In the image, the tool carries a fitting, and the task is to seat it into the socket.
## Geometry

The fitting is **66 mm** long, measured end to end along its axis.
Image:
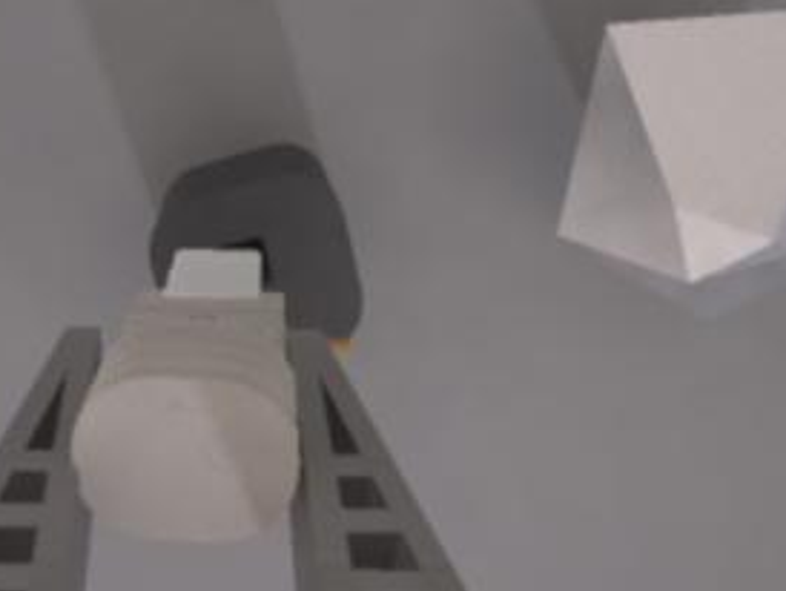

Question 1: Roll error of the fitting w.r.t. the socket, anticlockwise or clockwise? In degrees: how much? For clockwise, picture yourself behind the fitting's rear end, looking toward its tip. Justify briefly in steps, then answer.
Across its tip, its midline runs from [179, 269] to [257, 272]
Matched to the socket, that would run from [180, 281] to [256, 261]
So it's rolled about 17° clockwise
Answer: 17° clockwise

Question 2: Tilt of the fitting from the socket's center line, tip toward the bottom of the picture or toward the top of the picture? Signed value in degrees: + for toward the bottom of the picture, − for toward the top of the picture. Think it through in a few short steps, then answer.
Tip at [218, 271]
50 mm back along its center line: [195, 397]
If it were straight, that would be at [211, 391]
The difference has a component of 6.8 px toward the bottom of the picture
At about 8.34 px/mm, that's 6.8 / 8.34 = 0.8 mm
Its rear end leans asin(0.8 / 50) = 1° that way, so its tip points toward the top of the picture
Answer: -1

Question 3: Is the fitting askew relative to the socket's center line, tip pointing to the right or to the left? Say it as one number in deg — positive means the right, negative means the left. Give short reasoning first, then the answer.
Tip at [218, 271]
50 mm back along its center line: [195, 397]
If it were straight, that would be at [211, 391]
The difference has a component of 15.6 px to the left
At about 9.01 px/mm, that's 15.6 / 9.01 = 1.7 mm
Its rear end leans asin(1.7 / 50) = 2° that way, so its tip points to the right
Answer: 2

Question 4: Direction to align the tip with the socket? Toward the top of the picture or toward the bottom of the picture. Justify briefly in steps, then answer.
Tip at [218, 271], socket at [228, 269]
Gap along the axis ≈ 16.2 mm
Pushed straight in, it lands at [219, 246]
Its miss has a component of 23.2 px toward the top of the picture
Scale that way ≈ 5.68 px/mm
Offset = 23.2 / 5.68 = 4.1 mm
Answer: Down

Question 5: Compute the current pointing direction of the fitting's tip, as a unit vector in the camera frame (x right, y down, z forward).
[0.09, -0.42, 0.90]
